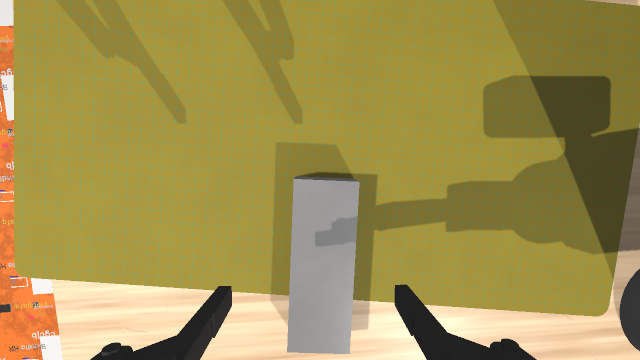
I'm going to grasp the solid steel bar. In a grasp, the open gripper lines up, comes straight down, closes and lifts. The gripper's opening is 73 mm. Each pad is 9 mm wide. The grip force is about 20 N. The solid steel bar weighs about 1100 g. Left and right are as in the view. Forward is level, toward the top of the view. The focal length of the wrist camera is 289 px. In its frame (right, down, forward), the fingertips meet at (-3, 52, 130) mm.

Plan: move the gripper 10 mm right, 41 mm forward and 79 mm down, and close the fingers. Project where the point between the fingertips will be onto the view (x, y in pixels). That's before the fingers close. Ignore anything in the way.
(327, 186)

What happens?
It swings in the fingers, since they grip too far from its center of mass.
